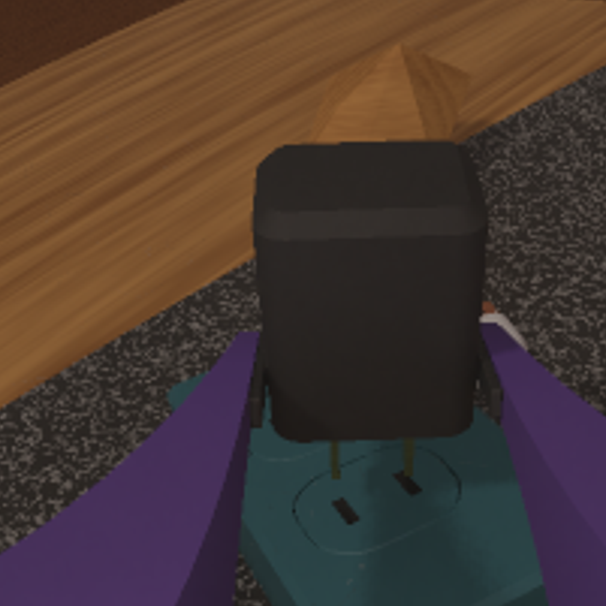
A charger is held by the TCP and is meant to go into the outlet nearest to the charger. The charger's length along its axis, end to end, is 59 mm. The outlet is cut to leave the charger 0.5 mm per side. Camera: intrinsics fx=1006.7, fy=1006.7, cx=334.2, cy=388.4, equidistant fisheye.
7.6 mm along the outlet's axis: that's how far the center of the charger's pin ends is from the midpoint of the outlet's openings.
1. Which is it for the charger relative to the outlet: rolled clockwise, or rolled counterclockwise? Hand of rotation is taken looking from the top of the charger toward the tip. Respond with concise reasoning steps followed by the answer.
Across its tip, its midline runs from [331, 467] to [411, 464]
Matched to the outlet, that would run from [335, 480] to [406, 452]
So it's rolled about 25° clockwise
Answer: Clockwise
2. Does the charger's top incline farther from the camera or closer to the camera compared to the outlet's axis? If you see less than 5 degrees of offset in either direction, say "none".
Closer
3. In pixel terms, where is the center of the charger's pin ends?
[371, 466]
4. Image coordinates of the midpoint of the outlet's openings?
[376, 496]
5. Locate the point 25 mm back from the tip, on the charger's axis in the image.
[370, 359]
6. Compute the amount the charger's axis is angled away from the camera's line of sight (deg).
43
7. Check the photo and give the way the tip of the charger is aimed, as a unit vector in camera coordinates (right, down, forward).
[0.03, 0.74, 0.68]
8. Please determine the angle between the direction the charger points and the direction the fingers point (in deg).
72
